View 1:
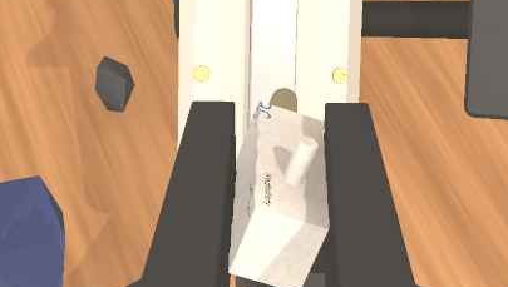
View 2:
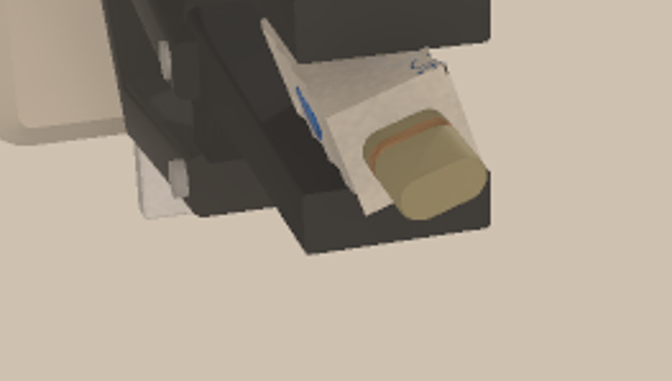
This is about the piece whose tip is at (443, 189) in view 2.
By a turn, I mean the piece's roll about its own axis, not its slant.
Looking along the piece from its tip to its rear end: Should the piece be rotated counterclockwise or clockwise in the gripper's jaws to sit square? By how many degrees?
clockwise, 18.8°

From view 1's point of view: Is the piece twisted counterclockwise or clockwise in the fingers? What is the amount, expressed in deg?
clockwise, 18.8°
